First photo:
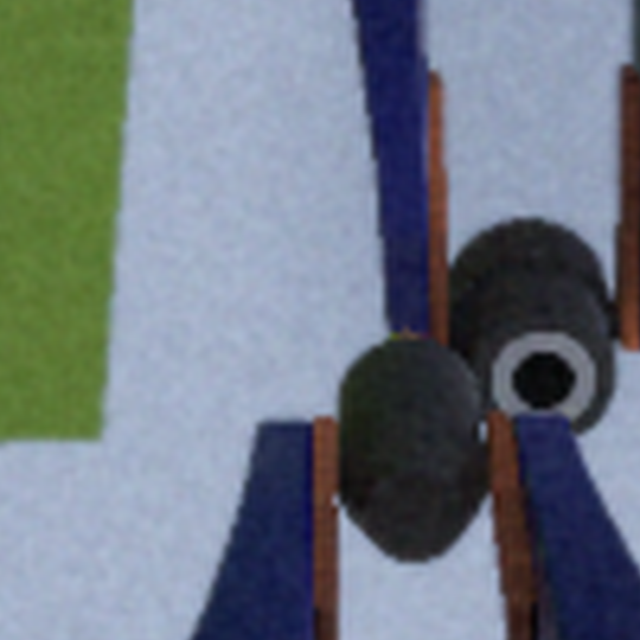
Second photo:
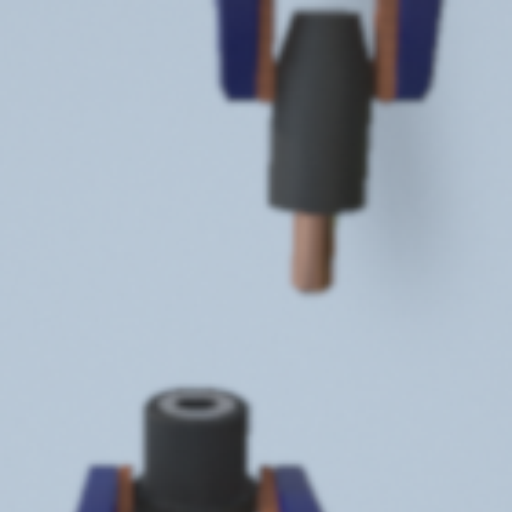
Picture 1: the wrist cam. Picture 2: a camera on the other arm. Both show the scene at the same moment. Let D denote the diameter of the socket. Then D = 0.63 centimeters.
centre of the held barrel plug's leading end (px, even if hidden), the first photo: (405, 356)
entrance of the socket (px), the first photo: (543, 380)
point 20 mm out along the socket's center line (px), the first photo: (561, 463)
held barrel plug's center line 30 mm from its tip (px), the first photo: (413, 496)
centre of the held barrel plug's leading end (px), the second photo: (311, 290)
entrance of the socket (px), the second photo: (196, 403)
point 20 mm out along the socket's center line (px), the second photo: (198, 262)
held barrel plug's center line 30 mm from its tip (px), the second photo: (324, 46)
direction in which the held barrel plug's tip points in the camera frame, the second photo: [-0.01, 0.93, 0.37]
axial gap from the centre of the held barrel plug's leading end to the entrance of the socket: 19.1 mm
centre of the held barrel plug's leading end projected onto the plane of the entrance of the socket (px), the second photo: (306, 431)
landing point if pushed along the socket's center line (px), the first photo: (399, 283)
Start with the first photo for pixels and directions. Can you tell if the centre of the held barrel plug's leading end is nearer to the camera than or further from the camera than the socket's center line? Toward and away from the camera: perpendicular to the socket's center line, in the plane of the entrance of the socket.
nearer
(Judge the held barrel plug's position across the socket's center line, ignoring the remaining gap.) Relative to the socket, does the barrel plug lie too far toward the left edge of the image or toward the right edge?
It lies too far toward the left edge.
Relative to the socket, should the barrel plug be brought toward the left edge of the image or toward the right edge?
It should be brought toward the right edge.
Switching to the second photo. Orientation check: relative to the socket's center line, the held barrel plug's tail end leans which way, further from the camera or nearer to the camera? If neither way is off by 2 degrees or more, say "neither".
neither
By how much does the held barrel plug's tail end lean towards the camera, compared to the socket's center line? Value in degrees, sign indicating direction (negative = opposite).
0.0
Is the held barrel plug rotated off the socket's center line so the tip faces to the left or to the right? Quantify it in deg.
left, 0.7 degrees
